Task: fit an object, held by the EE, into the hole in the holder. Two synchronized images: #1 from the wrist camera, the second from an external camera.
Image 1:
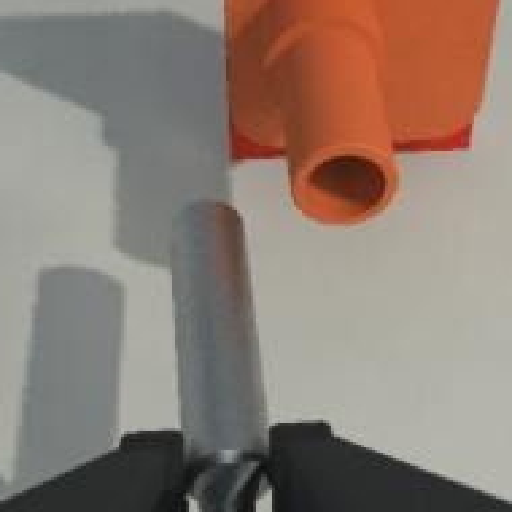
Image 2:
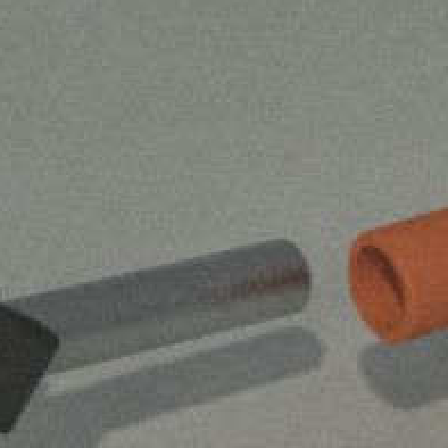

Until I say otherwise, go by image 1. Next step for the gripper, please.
Swing the object's rear end 4° farther from the camera, pivoting on its leading end. Move the object 20 mm right and 4 mm closer to the camera. Then slide it straight in.
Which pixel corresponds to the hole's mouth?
(345, 187)
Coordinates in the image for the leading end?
(206, 225)
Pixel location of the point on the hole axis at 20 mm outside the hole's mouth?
(363, 292)
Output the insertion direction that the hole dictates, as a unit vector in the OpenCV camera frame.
[-0.09, -0.76, 0.64]
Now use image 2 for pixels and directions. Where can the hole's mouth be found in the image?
(378, 288)
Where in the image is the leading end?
(294, 274)
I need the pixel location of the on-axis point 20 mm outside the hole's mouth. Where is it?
(244, 329)
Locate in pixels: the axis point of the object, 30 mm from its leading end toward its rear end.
(100, 320)
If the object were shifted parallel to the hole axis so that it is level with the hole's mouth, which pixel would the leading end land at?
(297, 273)
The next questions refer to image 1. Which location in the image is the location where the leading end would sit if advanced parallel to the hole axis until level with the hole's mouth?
(206, 223)
